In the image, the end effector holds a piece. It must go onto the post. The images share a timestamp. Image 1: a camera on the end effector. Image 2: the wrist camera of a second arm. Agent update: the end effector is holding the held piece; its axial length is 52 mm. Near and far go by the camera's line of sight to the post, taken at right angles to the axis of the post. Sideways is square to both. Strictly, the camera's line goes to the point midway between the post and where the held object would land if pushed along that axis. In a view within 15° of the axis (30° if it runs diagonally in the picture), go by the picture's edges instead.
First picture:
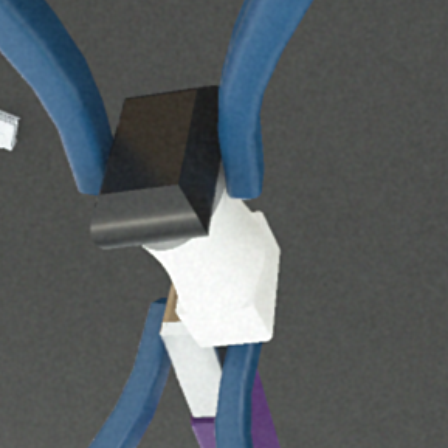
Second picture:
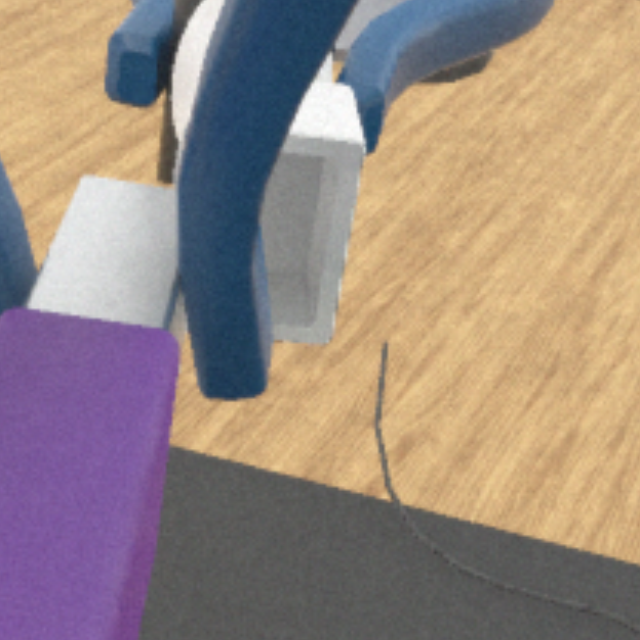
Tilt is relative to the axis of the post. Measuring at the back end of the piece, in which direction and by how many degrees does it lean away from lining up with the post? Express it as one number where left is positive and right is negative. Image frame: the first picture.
+8.8°

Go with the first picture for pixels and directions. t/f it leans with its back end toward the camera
true

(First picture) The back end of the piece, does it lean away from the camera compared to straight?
No

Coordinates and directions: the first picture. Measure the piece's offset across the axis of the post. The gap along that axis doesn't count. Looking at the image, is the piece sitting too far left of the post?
No

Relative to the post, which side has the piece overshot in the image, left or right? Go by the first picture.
Right

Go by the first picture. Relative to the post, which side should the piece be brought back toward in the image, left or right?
Left

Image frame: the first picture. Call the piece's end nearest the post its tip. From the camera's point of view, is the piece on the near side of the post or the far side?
The near side.
